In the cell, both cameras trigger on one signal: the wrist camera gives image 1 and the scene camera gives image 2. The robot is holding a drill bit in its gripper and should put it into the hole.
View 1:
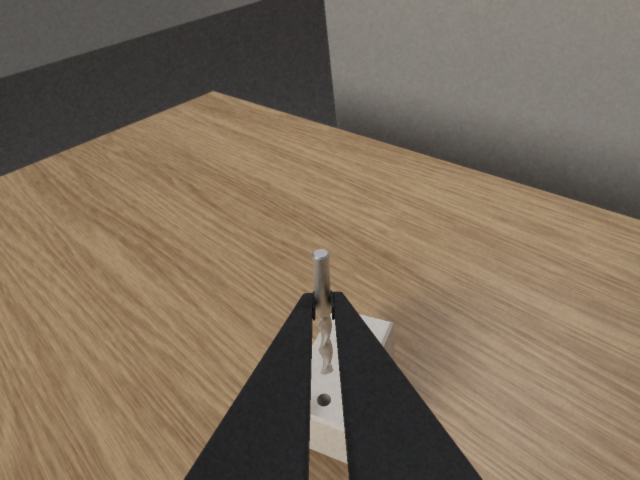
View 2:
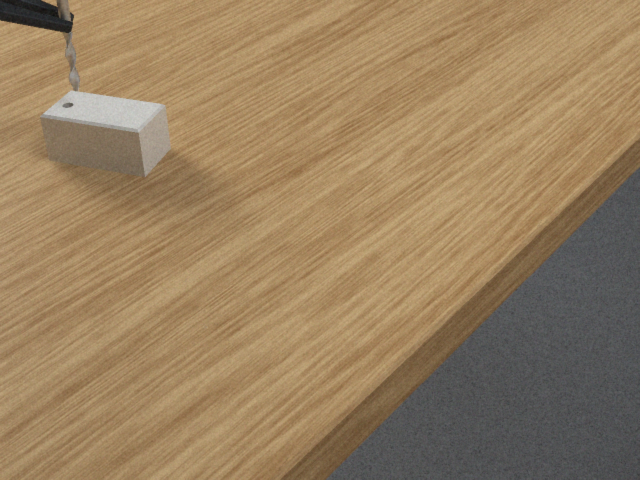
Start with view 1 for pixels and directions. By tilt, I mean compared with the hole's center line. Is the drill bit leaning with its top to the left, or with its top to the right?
Top to the right
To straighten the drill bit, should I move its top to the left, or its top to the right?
Top to the left
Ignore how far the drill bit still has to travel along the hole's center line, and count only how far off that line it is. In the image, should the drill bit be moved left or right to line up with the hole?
Left
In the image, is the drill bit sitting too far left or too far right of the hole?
Right
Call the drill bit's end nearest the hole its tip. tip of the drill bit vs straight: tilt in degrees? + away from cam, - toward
-1.7°
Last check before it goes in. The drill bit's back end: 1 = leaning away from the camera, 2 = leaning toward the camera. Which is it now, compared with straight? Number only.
1
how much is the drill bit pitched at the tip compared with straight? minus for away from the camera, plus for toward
+1.7°
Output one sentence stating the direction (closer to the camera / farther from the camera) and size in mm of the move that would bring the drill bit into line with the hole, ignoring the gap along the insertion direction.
Move it 6.1 mm closer to the camera.
